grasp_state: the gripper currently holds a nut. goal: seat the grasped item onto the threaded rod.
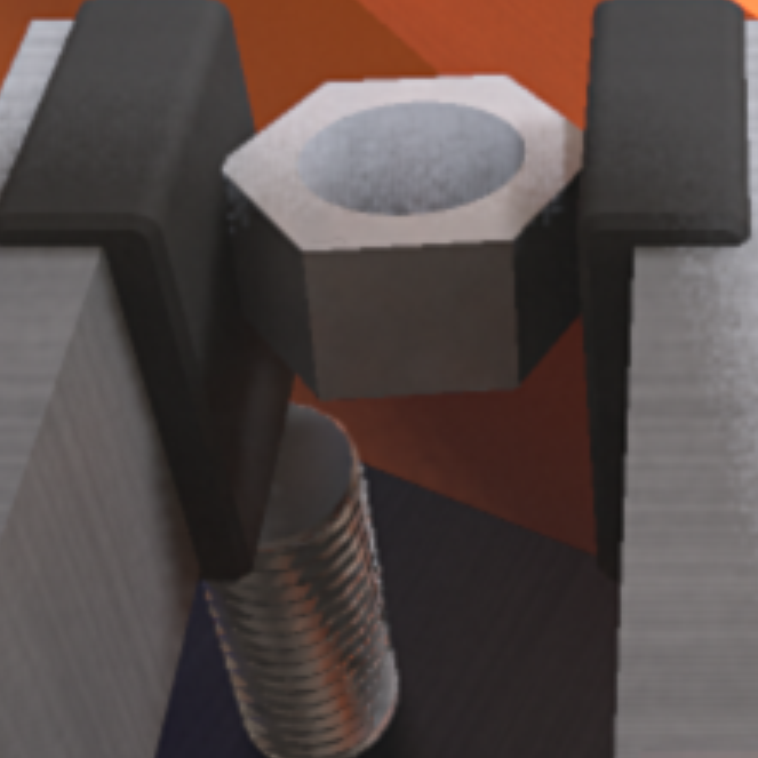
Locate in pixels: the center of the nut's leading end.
[423, 300]
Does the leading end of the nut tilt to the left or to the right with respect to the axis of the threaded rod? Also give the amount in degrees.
Left, 3°
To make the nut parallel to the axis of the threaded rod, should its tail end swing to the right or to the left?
Left
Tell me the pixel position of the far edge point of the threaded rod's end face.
[259, 402]
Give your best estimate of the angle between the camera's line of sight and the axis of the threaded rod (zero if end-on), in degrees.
37°
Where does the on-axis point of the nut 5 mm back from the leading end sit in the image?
[416, 216]
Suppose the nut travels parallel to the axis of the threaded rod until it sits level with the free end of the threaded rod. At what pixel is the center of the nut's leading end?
[441, 451]
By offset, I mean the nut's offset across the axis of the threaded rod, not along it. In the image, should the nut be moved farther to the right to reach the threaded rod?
No
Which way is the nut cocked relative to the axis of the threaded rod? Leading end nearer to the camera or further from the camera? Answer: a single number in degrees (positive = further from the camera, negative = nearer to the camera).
-15
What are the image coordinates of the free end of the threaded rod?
[268, 471]
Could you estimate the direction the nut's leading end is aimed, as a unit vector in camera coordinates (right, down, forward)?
[-0.01, 0.89, 0.45]
